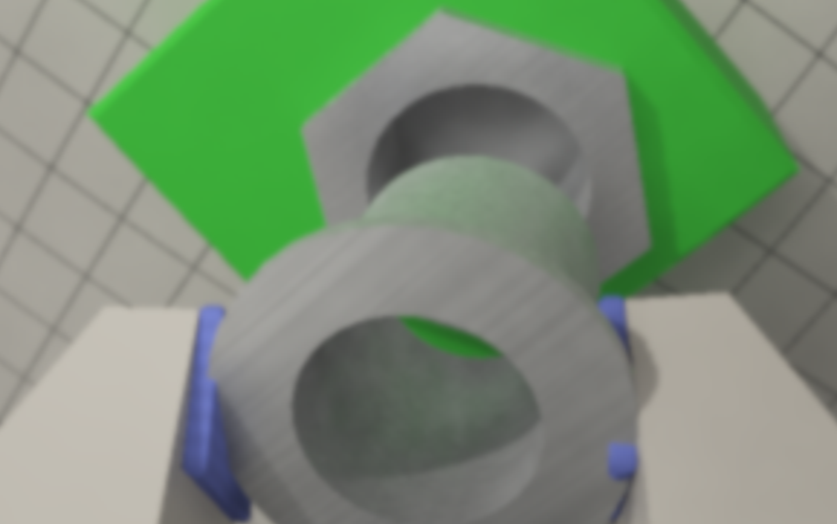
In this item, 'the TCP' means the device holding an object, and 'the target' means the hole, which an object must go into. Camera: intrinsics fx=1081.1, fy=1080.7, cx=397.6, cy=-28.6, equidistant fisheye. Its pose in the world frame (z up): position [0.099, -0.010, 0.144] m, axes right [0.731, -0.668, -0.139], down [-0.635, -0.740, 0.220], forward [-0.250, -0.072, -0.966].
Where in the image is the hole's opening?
(477, 190)
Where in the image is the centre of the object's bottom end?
(475, 273)
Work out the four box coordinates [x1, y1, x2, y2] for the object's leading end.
[354, 156, 599, 380]
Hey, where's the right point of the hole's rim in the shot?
(588, 207)
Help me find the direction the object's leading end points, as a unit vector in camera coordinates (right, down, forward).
[0.22, -0.15, 0.96]
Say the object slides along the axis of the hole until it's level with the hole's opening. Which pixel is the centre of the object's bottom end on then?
(487, 195)
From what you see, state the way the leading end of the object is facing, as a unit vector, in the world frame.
[0.02, -0.11, -0.99]
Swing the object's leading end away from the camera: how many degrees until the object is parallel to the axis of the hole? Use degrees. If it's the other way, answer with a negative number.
-3
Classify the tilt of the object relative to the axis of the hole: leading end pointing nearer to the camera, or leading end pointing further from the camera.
further
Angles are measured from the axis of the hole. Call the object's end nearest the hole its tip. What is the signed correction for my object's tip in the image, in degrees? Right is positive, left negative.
-5°
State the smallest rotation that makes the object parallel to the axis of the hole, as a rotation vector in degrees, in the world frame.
[6, 1, 0]
